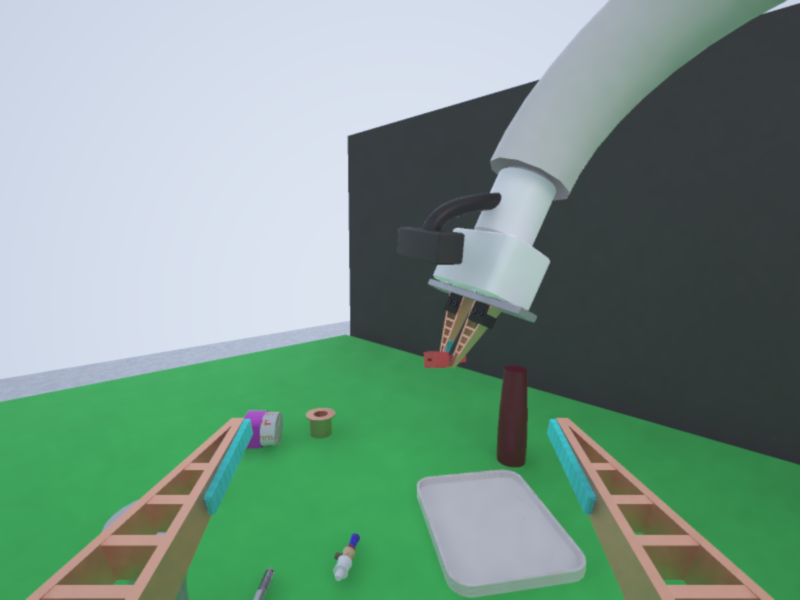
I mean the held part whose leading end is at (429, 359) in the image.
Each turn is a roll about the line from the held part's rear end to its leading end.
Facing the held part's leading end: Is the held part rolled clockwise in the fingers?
no
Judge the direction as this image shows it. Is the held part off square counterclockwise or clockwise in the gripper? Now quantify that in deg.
counterclockwise, 20°
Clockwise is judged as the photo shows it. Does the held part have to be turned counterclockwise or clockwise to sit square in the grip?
clockwise
